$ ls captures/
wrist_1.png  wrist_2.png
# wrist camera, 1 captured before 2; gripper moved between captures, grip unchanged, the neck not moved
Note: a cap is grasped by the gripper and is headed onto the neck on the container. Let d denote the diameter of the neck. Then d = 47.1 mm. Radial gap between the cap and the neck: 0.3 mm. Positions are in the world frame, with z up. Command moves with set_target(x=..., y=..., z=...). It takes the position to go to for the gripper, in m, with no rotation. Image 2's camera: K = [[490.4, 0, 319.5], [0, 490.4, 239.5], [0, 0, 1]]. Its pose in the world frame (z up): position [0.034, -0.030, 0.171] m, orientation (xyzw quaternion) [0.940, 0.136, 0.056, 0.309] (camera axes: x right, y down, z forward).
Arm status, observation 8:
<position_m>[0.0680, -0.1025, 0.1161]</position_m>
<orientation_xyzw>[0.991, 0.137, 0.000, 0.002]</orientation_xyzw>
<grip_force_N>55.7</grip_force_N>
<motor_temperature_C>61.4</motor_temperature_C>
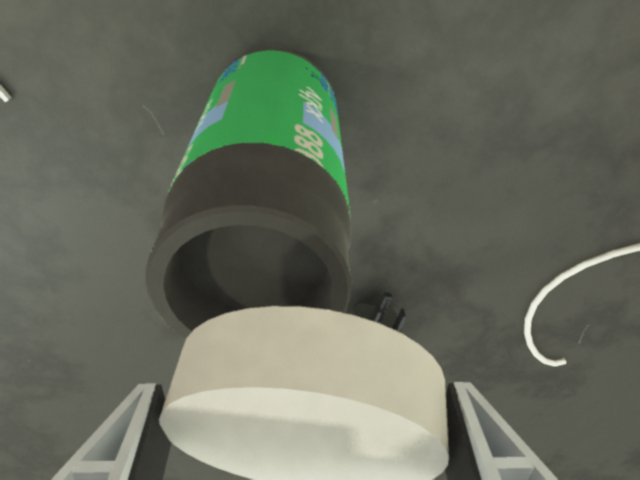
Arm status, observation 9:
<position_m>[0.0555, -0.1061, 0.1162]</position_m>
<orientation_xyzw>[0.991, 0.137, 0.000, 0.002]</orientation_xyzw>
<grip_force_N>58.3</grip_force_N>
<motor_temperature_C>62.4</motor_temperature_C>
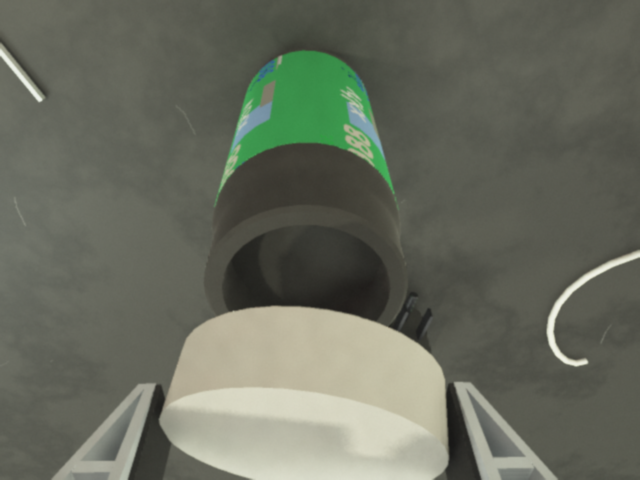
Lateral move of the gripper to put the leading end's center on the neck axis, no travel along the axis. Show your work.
Now at [0.0555, -0.1061, 0.1162]
Move by [-0.0013, 0.0009, 0.0000]
x: 0.0555 - 0.0013 = 0.0542
y: -0.1061 + 0.0009 = -0.1052
z: 0.1162 + 0.0000 = 0.1162
=> set_target(x=0.0542, y=-0.1052, z=0.1162)
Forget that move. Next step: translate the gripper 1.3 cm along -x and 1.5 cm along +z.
set_target(x=0.0425, y=-0.1061, z=0.1312)
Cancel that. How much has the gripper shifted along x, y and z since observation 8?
[-0.0125, -0.0036, 0.0001]
